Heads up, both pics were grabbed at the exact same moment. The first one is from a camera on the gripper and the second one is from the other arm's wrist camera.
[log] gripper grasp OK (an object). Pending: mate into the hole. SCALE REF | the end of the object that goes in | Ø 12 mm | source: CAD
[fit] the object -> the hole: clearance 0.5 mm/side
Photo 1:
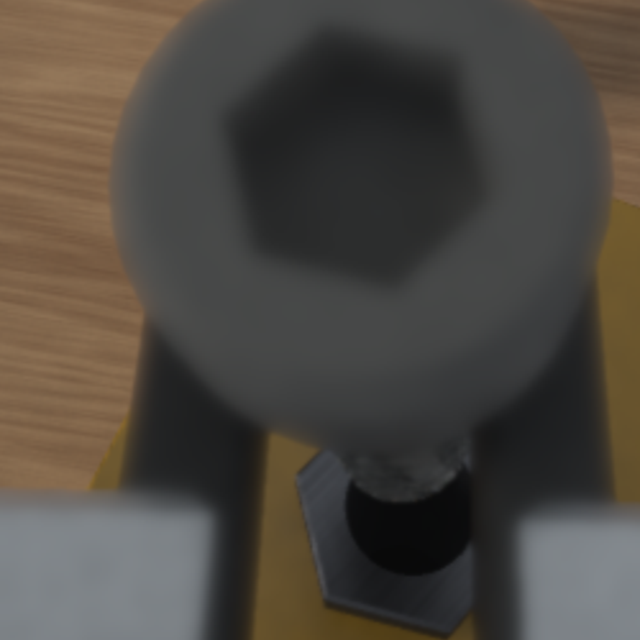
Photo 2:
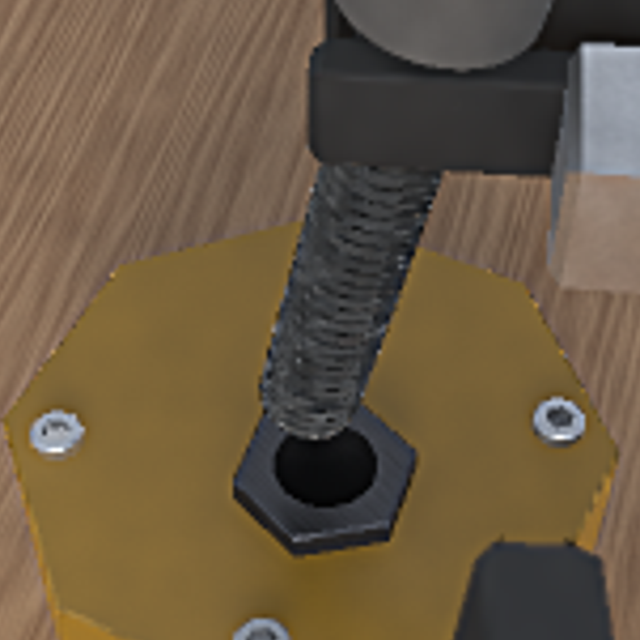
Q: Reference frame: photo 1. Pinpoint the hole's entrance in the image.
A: (412, 504)
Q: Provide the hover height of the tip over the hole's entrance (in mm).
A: 14.6 mm
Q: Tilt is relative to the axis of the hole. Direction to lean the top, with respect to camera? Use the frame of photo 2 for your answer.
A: Away from the camera.
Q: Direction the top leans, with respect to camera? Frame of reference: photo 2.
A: Toward the camera.
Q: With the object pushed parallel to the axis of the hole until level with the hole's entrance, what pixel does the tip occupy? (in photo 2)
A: (307, 472)
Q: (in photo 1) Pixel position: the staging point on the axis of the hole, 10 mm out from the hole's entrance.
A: (416, 472)
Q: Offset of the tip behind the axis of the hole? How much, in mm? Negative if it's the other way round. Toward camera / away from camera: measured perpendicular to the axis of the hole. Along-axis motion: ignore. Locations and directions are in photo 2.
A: -1.3
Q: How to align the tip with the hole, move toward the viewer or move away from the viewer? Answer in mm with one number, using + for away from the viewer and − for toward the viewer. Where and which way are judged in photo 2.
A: 1.3
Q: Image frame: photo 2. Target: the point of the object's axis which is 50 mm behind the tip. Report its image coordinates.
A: (409, 79)
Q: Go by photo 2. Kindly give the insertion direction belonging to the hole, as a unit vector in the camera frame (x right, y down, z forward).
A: [0.03, 0.58, 0.82]
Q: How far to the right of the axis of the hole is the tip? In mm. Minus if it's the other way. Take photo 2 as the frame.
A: -2.2
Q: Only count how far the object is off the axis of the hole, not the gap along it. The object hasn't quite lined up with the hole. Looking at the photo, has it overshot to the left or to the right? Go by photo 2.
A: It has overshot to the left.
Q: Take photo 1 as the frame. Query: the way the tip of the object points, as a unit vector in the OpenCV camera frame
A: [0.02, 0.43, 0.90]
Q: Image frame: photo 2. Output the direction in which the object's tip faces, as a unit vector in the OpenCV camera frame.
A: [-0.15, 0.51, 0.85]
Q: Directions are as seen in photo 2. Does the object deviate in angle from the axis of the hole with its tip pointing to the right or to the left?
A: left
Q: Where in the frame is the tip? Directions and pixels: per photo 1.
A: (401, 432)
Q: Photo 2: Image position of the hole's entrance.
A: (325, 464)
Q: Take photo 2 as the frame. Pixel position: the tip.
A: (308, 398)
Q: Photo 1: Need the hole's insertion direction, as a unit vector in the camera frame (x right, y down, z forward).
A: [-0.04, 0.58, 0.81]
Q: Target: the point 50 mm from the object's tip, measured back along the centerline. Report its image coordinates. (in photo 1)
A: (379, 288)
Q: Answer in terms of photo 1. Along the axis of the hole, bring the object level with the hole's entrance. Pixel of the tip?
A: (397, 482)
